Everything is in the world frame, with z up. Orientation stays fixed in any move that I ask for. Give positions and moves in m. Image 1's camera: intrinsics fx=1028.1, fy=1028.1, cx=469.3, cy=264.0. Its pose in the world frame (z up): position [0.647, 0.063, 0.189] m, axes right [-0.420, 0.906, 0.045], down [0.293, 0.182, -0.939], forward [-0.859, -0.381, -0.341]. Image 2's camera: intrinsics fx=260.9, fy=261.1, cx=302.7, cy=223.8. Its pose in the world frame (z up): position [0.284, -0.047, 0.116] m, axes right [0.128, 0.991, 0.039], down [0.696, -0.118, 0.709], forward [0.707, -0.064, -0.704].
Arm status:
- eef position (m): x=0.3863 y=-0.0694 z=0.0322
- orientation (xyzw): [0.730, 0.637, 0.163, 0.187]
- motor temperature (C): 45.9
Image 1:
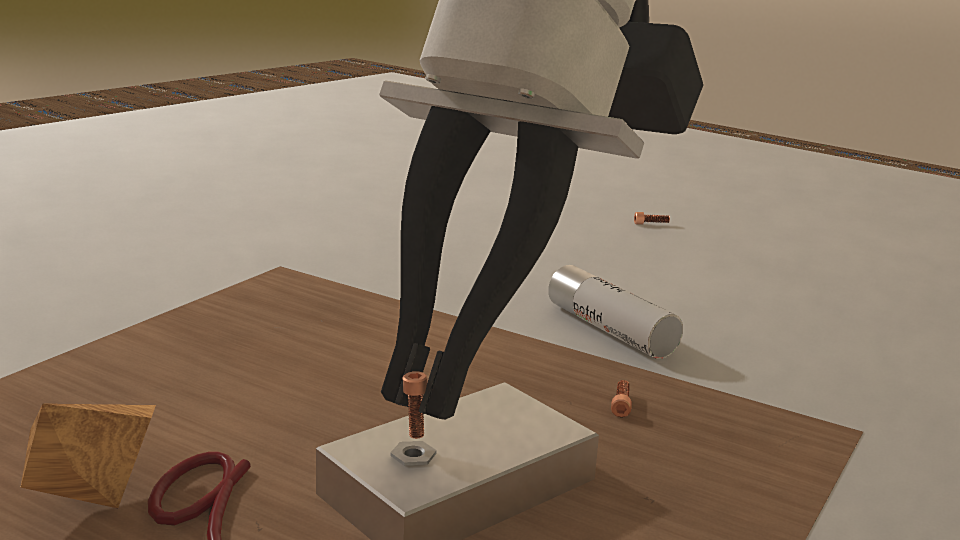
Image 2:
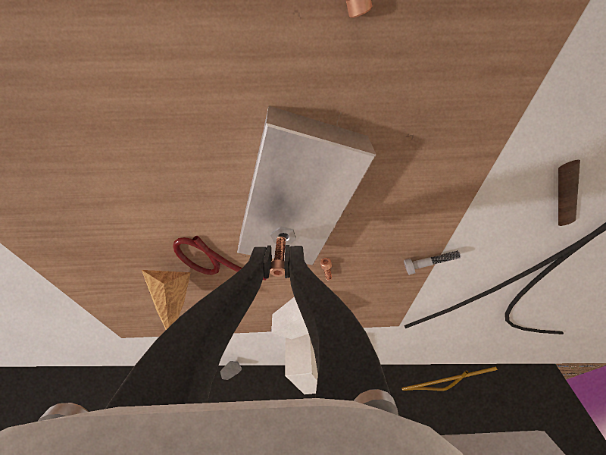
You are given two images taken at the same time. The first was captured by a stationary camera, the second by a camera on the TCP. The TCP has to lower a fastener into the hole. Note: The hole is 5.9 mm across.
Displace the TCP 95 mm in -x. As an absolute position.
x=0.2913 y=-0.0694 z=0.0322
